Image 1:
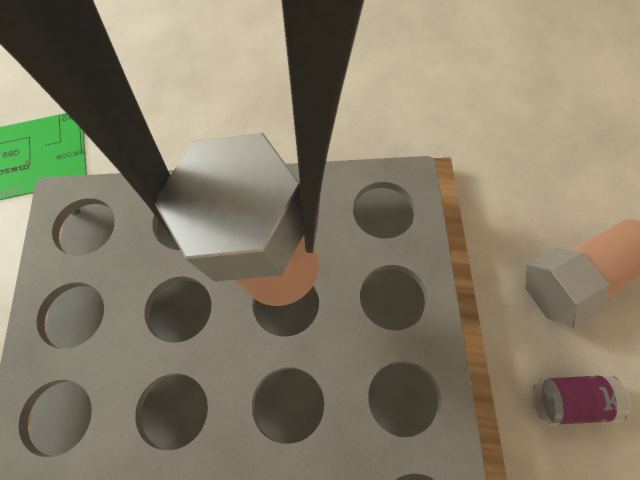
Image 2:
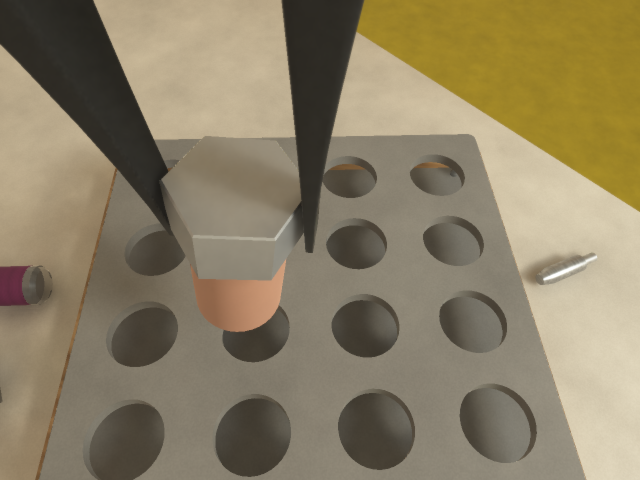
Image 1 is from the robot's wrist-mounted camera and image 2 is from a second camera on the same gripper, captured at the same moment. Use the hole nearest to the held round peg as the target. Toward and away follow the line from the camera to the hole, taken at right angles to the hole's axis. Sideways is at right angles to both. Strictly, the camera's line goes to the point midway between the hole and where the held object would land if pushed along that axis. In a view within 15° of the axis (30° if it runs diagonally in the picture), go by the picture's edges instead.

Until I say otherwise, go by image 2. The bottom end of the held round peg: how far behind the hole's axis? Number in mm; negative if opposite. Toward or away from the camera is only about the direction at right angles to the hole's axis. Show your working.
Image 2: leading end at (239, 295), hole at (255, 328)
Image 1: leading end at (280, 267), hole at (285, 302)
Let g be the gap along the axis, d the offset away from image 2's camera, and s the offset to the right in image 2
s ≈ -2.8 mm
In image 2 it looks 12.7 mm out along the axis: 0.4 g + 0.91 d + 0.02 s = 12.7
In image 1 it looks 12.4 mm out along the axis: 0.26 g - 0.96 d + 0.08 s = 12.4
Solving: g = 38.2 mm, d = -2.8 mm
Answer: -2.8
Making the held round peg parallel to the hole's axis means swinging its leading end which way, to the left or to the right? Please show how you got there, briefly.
Leading end at (239, 295)
50 mm back along its center line: (238, 209)
If it were straight, that would be at (215, 208)
The difference has a component of 21.9 px to the right
At about 3.84 px/mm, that's 21.9 / 3.84 = 5.7 mm
Its top leans asin(5.7 / 50) = 7° that way, so its leading end points to the left
Answer: right
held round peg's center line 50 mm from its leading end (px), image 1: (238, 210)
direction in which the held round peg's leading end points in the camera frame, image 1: [0.14, 0.35, 0.92]
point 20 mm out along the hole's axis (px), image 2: (250, 308)
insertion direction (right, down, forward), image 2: [-0.02, 0.55, 0.84]
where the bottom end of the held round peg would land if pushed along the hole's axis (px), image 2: (250, 336)
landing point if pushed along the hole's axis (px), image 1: (289, 294)
